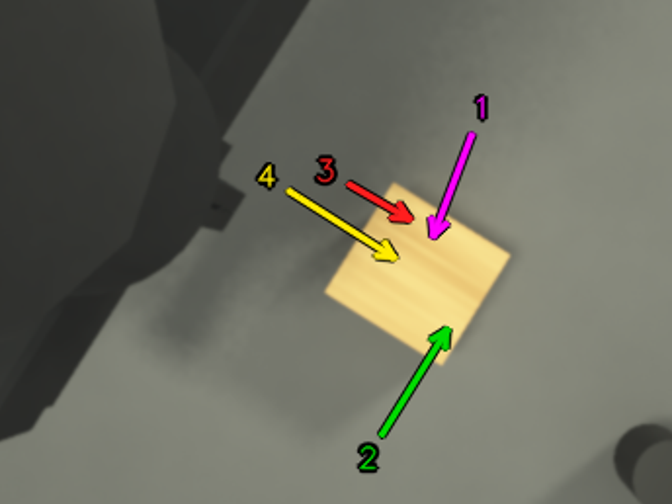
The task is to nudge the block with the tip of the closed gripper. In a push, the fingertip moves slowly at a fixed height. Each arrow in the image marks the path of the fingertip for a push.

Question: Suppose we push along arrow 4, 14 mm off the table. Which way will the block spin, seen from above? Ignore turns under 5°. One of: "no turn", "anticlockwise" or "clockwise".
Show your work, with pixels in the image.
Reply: The push goes from (289, 191) to (393, 257).
In the image, it goes mostly right.
The center of mass is at (419, 274).
The push's line passes through the center of mass.
Pushing right, through the center of mass, slides it with almost no turn.
Answer: no turn
